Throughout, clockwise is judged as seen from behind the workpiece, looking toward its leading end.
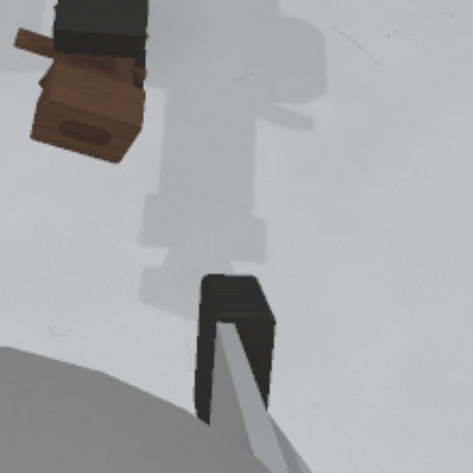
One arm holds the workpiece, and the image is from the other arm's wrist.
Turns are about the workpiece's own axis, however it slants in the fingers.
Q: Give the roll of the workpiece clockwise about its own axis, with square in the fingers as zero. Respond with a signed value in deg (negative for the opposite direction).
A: -19
